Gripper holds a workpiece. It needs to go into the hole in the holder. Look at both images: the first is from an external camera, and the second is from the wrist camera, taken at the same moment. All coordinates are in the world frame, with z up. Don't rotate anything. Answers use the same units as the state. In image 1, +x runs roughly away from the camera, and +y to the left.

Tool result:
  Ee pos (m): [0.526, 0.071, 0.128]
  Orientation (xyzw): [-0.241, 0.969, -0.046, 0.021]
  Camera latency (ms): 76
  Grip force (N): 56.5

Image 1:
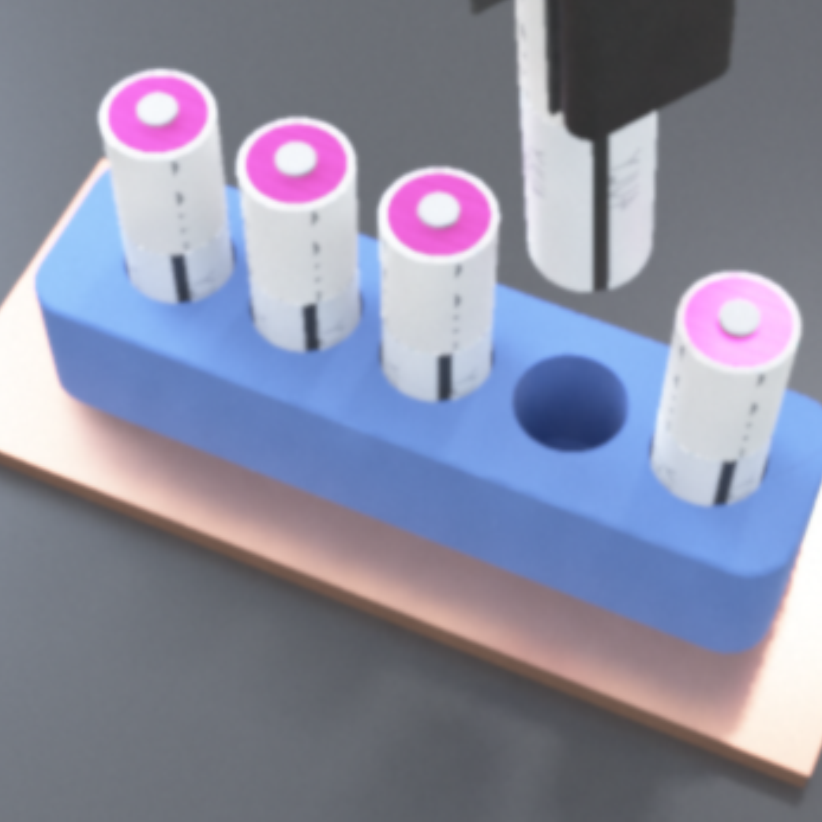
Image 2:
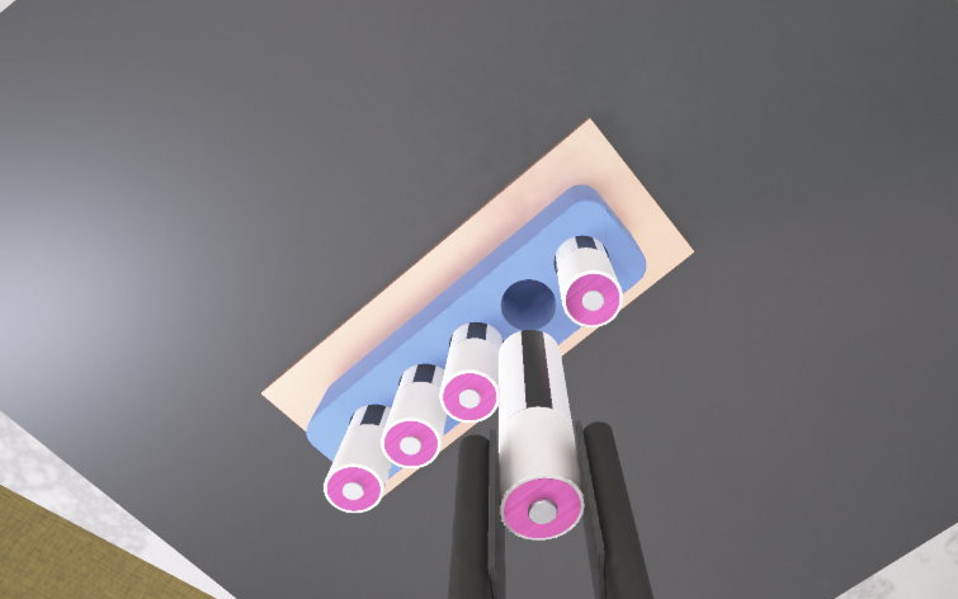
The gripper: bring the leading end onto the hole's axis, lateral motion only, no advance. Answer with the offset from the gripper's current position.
[0.000, 0.000, 0.000]
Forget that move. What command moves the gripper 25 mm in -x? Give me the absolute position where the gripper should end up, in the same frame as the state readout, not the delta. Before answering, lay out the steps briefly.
Now at [0.526, 0.071, 0.128]
Move by [-0.025, 0.000, 0.000]
x: 0.526 - 0.025 = 0.501
y: 0.071 + 0.000 = 0.071
z: 0.128 + 0.000 = 0.128
Final answer: [0.501, 0.071, 0.128]
